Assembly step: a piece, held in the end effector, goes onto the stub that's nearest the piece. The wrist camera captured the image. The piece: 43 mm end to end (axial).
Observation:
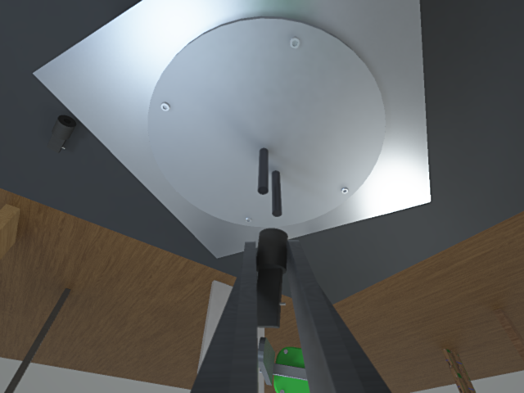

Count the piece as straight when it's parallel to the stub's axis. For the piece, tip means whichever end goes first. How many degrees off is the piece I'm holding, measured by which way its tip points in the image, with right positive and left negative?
5°
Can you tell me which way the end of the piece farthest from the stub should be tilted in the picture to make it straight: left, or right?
Right
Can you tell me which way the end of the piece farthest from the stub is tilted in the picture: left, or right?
Left
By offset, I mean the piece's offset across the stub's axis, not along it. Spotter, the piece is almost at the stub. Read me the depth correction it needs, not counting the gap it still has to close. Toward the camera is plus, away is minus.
+2.9 mm
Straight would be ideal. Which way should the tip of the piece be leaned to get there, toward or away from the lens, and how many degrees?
Away from the lens, 10°
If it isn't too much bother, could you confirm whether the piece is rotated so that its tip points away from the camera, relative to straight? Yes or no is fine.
No
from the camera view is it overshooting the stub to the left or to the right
to the left
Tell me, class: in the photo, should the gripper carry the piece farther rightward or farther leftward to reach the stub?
It should carry it farther rightward.
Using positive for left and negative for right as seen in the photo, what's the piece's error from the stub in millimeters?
+2.1 mm
